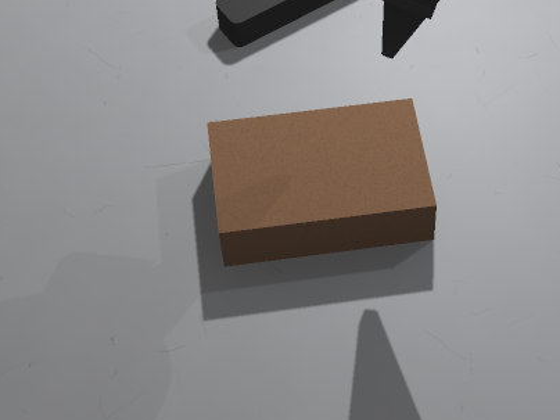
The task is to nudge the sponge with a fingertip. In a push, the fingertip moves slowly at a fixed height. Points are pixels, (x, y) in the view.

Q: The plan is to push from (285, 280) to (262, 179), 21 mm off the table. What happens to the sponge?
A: It slides, and turns clockwise by about 30° (seen from above).
